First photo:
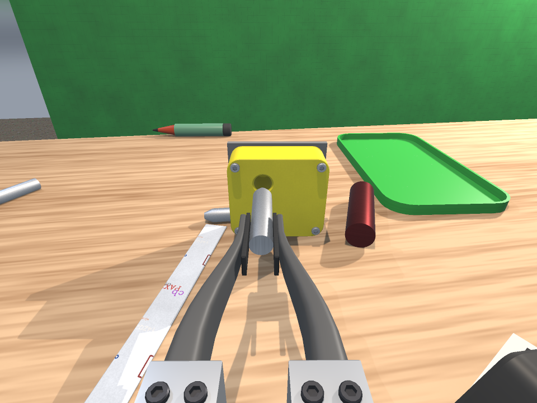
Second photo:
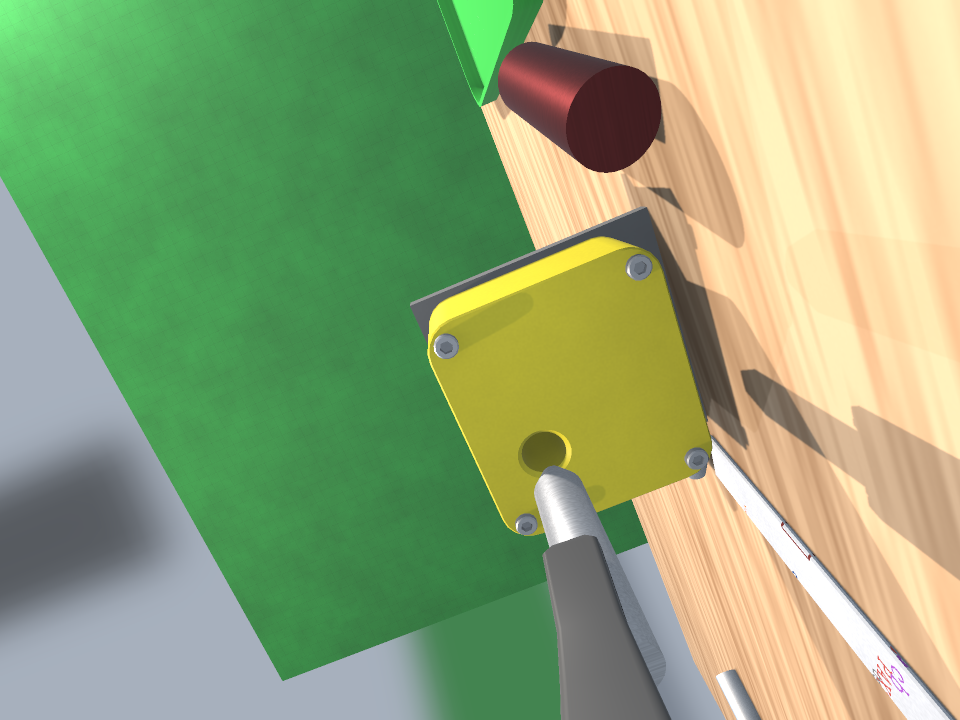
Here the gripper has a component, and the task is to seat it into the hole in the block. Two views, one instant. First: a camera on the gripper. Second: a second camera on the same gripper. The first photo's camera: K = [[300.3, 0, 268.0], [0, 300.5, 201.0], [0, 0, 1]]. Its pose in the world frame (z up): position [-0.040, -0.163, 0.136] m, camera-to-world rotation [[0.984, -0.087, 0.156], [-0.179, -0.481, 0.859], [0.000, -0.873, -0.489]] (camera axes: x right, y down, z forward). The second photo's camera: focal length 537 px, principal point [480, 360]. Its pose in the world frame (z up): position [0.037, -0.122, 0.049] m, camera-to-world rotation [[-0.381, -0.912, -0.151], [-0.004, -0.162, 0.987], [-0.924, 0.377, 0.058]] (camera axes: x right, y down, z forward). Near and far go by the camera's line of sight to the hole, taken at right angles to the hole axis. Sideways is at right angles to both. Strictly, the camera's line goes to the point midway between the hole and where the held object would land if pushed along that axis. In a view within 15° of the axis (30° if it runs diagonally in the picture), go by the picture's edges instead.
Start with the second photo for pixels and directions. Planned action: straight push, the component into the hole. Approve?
Yes. It's lined up and straight, so push it straight in.
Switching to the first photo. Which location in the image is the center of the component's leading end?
[262, 191]
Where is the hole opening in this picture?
[262, 184]
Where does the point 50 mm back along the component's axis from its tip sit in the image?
[261, 239]
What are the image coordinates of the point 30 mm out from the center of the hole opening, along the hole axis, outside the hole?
[262, 207]
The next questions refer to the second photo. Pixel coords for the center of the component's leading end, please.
[552, 475]
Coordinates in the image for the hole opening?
[544, 454]
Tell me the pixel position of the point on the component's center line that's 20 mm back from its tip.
[572, 526]
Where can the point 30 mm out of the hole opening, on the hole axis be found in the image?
[571, 524]
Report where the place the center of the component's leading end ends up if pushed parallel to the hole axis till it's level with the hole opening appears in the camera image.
[544, 454]
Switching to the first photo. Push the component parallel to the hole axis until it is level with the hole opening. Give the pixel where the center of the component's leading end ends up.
[262, 184]
